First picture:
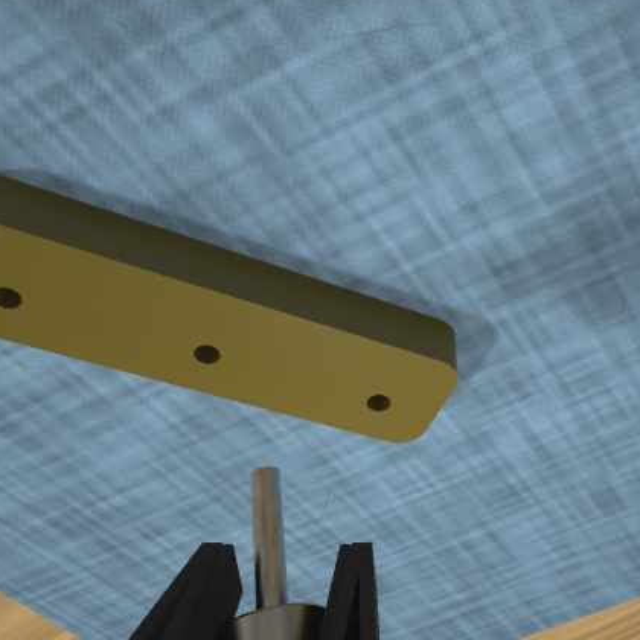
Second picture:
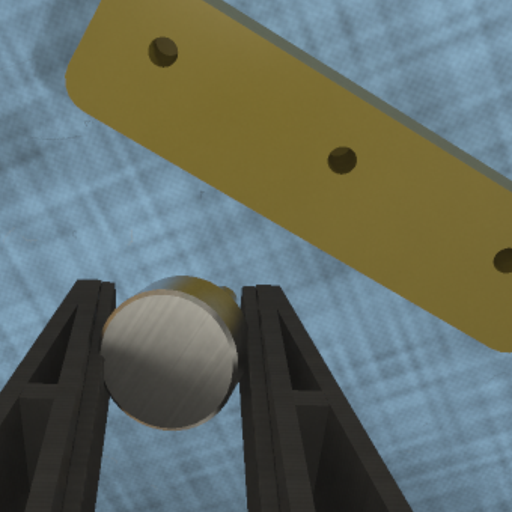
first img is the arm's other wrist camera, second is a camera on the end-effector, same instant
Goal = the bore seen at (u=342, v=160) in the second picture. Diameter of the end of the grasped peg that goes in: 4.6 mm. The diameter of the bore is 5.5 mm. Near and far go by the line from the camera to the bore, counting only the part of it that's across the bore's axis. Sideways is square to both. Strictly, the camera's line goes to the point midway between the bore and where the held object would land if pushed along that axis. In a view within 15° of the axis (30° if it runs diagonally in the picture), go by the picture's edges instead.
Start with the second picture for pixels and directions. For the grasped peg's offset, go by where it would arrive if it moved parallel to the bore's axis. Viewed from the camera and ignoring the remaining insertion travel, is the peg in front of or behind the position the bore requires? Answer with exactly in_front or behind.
behind

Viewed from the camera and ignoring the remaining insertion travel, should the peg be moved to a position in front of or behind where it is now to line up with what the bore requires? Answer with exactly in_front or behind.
in_front

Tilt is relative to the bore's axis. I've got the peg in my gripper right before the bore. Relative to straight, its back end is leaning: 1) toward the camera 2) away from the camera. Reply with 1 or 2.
1

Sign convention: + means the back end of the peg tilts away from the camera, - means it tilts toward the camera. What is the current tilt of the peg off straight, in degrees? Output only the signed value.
-17

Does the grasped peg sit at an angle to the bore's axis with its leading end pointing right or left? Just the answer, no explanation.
right

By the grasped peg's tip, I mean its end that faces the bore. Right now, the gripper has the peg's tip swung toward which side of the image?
Right
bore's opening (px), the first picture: [207, 354]
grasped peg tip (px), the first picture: [265, 472]
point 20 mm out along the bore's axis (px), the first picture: [183, 430]
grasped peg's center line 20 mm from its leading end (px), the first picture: [272, 602]
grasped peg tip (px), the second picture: [222, 301]
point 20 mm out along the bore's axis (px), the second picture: [353, 199]
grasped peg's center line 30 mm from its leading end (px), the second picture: [169, 357]
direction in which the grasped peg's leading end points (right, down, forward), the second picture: [0.22, -0.12, 0.97]
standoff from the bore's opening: 38.8 mm
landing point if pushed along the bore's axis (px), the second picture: [232, 204]
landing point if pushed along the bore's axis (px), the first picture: [296, 312]

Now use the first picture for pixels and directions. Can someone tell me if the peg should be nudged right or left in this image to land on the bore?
It should be nudged left.
